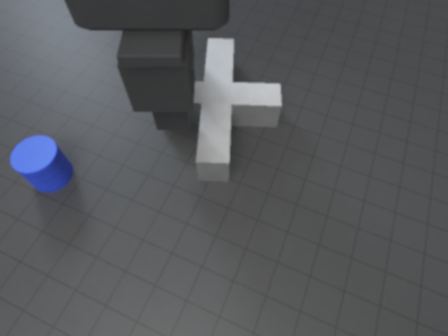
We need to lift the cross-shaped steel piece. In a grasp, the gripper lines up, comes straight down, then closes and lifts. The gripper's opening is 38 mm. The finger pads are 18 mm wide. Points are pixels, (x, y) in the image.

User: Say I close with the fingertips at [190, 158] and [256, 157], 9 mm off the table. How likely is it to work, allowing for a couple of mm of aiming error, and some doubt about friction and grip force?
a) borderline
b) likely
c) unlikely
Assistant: b
